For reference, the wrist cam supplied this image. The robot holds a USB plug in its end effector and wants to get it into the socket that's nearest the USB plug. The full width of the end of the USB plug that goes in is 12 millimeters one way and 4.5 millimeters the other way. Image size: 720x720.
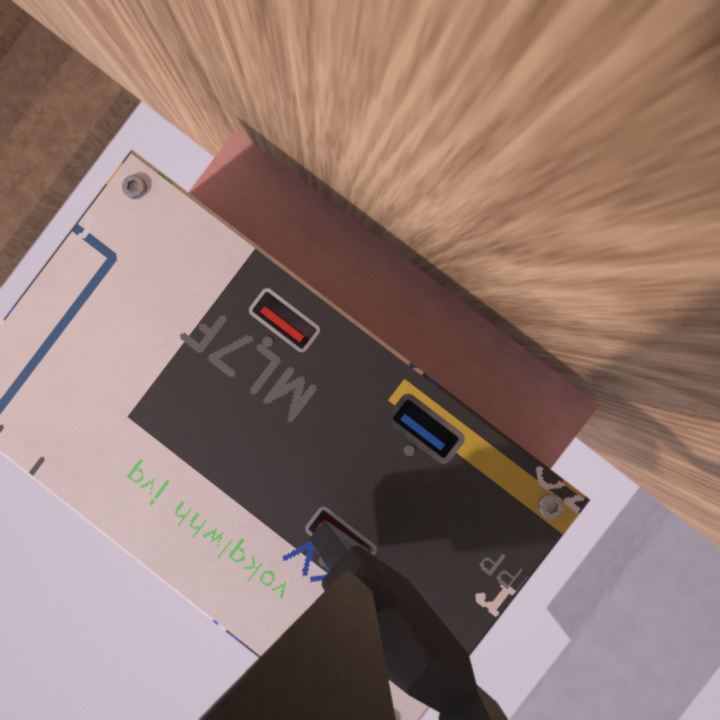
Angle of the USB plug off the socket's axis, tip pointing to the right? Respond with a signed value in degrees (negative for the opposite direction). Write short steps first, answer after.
Tip at [338, 544]
30 mm back along its center line: [417, 653]
If it were straight, that would be at [323, 593]
The difference has a component of 93.1 px to the right
At about 7.01 px/mm, that's 93.1 / 7.01 = 13.3 mm
Its back end leans asin(13.3 / 30) = 26° that way, so its tip points to the left
Answer: -26

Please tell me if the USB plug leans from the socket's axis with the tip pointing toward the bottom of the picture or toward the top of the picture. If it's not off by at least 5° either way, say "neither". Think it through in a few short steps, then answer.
Tip at [338, 544]
30 mm back along its center line: [417, 653]
If it were straight, that would be at [323, 593]
The difference has a component of 70.0 px toward the bottom of the picture
At about 7.04 px/mm, that's 70.0 / 7.04 = 9.9 mm
Its back end leans asin(9.9 / 30) = 19° that way, so its tip points toward the top of the picture
Answer: Up

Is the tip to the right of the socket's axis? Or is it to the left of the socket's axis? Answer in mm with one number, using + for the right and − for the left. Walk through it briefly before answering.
Tip at [338, 544], socket at [341, 539]
Gap along the axis ≈ 8.0 mm
Pushed straight in, it lands at [341, 534]
Its miss has a component of 0.3 px to the right
Scale that way ≈ 5.25 px/mm
Offset = 0.3 / 5.25 = 0.1 mm
Answer: 0.1

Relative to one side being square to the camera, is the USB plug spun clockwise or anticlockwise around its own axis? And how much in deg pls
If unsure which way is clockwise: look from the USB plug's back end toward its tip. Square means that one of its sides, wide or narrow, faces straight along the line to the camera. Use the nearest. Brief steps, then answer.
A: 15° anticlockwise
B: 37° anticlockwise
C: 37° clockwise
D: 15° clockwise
Across its tip, its midline runs from [330, 553] to [346, 534]
Square to the camera, that would run from [328, 551] to [348, 536]
So it's rolled about 15° anticlockwise
Answer: A

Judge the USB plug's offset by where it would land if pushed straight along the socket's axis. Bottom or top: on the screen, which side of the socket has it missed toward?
top

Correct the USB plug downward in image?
Yes

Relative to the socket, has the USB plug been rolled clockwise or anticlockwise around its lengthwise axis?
Clockwise

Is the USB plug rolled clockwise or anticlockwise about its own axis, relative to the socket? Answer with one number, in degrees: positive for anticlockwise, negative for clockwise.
-4

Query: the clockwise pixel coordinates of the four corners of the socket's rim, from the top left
[323, 508], [374, 549], [359, 569], [307, 529]

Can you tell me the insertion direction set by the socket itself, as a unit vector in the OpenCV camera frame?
[0.04, 0.01, 1.00]

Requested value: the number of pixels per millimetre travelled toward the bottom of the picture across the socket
5.3

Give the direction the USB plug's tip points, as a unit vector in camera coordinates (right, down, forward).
[-0.41, -0.32, 0.86]
